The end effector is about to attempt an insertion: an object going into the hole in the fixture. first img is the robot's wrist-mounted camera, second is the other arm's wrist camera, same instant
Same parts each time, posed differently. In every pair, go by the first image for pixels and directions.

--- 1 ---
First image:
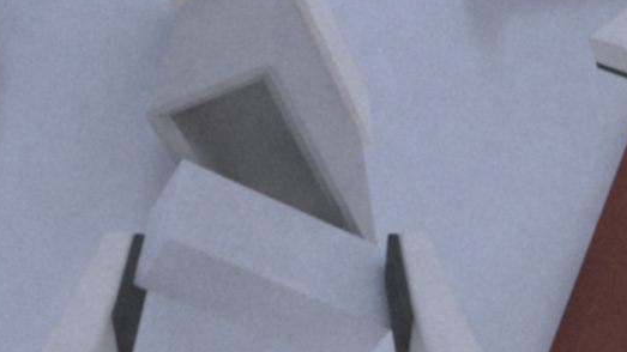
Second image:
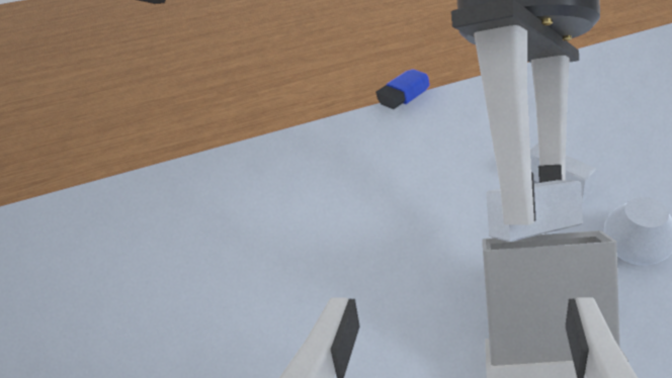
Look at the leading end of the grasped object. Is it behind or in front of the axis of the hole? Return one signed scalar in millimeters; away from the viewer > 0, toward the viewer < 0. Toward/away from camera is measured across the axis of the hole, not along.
3.6
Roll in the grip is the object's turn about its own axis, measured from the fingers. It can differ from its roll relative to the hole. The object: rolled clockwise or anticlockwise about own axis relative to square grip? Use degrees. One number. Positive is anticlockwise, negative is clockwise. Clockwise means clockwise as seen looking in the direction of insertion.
-30
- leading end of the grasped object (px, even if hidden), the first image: (270,227)
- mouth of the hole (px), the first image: (271,200)

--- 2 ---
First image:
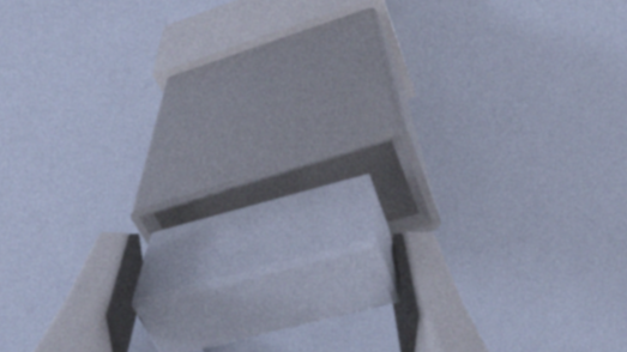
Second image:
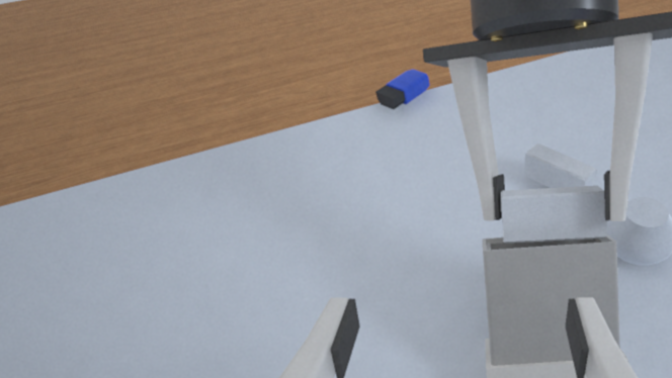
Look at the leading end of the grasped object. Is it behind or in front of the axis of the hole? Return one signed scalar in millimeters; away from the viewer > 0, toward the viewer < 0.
1.1
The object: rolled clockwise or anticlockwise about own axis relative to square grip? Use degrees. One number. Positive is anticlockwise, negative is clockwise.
19
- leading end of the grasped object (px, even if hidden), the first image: (270,229)
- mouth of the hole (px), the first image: (286,220)

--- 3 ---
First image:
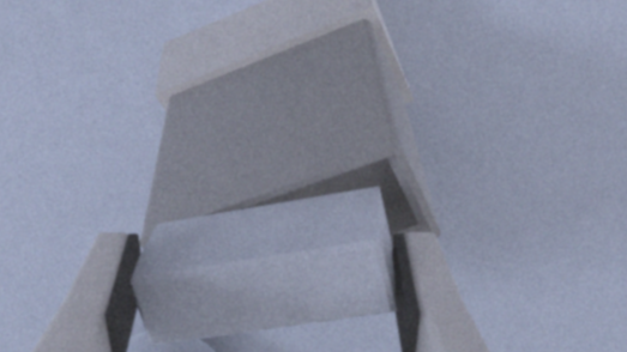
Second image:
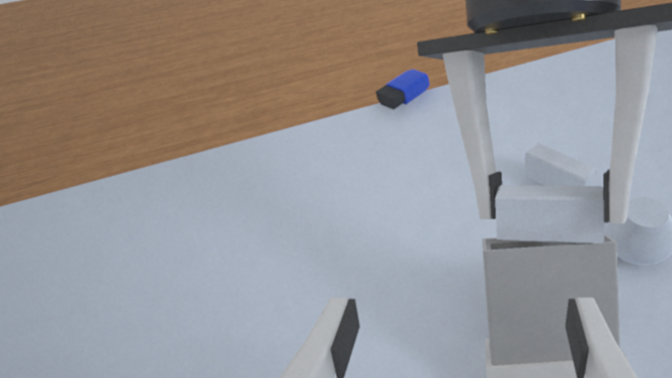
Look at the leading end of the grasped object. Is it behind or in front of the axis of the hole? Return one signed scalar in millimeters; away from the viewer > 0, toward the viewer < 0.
-4.4
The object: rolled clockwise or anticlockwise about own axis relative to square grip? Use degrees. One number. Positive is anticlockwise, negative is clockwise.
14
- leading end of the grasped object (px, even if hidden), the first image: (274,234)
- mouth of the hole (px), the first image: (290,238)

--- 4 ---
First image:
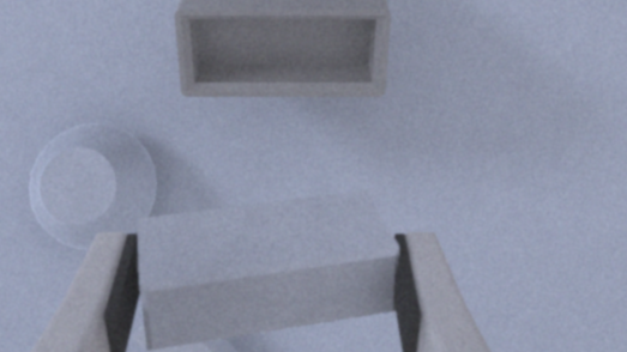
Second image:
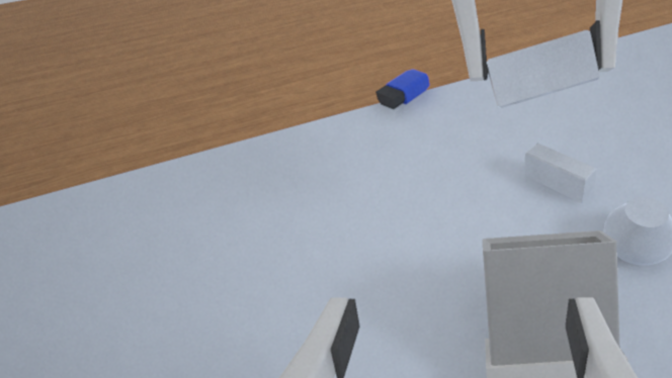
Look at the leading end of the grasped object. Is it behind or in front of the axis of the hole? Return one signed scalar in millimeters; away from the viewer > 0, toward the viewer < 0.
6.0
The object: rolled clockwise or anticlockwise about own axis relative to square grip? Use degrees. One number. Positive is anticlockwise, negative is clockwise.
1
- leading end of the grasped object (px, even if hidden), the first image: (255,231)
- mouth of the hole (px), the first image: (282,54)
